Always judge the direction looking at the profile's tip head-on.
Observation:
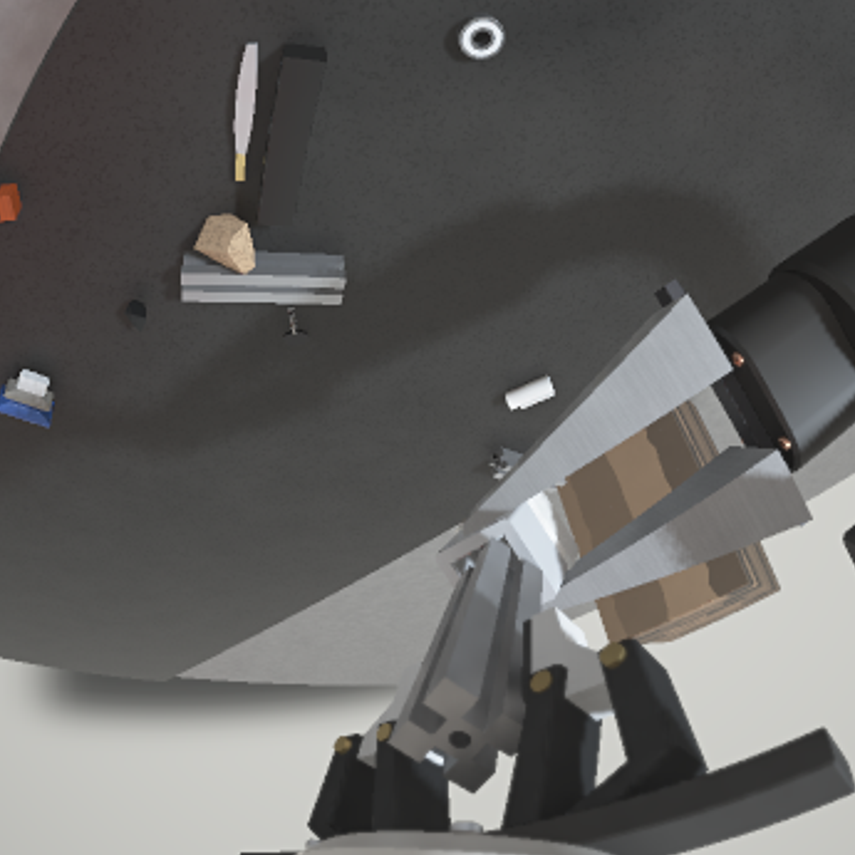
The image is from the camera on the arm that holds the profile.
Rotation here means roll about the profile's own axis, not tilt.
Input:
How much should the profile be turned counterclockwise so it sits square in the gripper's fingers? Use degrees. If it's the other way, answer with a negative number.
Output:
22
